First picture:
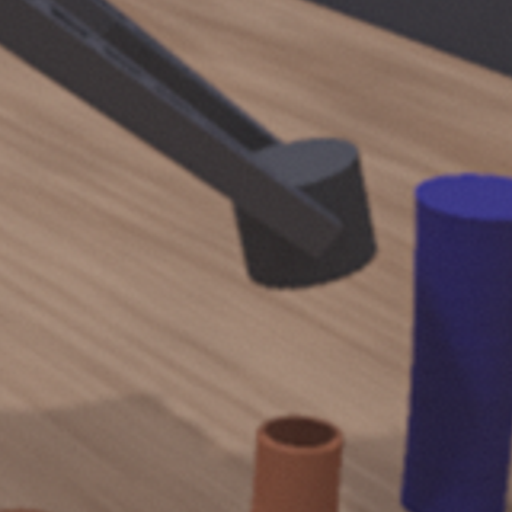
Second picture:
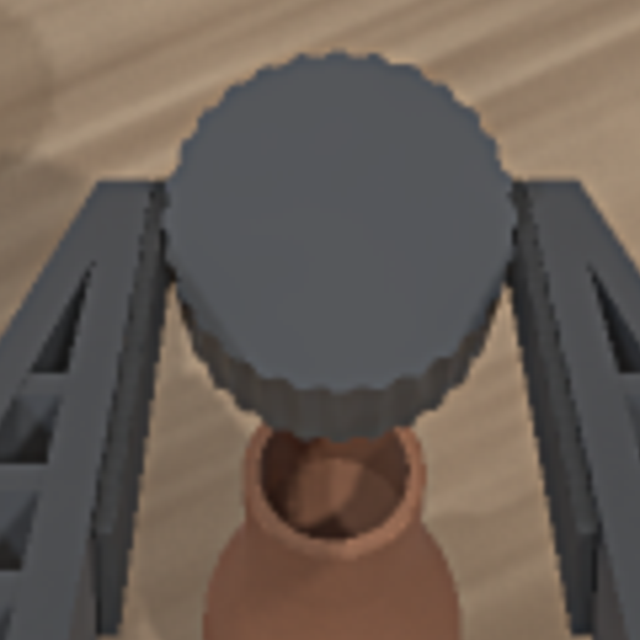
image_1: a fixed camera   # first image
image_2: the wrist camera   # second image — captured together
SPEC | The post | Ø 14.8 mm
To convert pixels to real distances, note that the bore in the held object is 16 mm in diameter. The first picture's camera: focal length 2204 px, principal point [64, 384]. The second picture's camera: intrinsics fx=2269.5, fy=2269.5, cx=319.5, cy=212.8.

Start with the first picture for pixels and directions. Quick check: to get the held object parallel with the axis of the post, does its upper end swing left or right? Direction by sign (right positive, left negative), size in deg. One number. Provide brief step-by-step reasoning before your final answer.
Bottom at [312, 261]
10 mm back along its center line: [300, 205]
If it were straight, that would be at [316, 203]
The difference has a component of 15.5 px left
At about 6.2 px/mm, that's 15.5 / 6.2 = 2.5 mm
Its upper end leans asin(2.5 / 10) = 14° that way, so its bottom points right
Answer: +14
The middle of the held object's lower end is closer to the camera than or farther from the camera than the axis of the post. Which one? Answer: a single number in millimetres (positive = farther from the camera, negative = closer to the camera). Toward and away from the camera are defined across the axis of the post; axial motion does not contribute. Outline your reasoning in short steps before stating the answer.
The first picture: bottom at [312, 261], post at [300, 432]
The second picture: bottom at [337, 285], post at [334, 470]
Let g be the gap along the axis, d the offset away from the first picture's camera, and s the offset to the right in the first picture
s ≈ 0.0 mm
In the first picture it looks 28.1 mm out along the axis: 0.91 g + 0.42 d = 28.1
In the second picture it looks 0.1 mm across the axis (right is positive): -0.99 d + 0.16 s = 0.1
Solving: g = 30.9 mm, d = -0.1 mm
Answer: -0.1
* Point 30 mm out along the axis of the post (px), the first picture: [311, 267]
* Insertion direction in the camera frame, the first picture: [-0.02, 0.91, 0.41]
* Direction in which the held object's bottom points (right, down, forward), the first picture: [0.23, 0.88, 0.41]
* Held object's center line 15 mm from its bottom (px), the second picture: [339, 228]
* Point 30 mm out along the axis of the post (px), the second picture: [336, 293]
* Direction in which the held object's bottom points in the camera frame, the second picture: [0.00, 0.27, 0.96]
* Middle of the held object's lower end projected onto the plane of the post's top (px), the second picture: [335, 470]
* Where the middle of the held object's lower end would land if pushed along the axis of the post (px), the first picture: [300, 432]
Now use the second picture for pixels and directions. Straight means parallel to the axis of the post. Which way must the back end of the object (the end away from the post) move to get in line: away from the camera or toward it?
Away from the camera
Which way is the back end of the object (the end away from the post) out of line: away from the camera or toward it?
Toward it
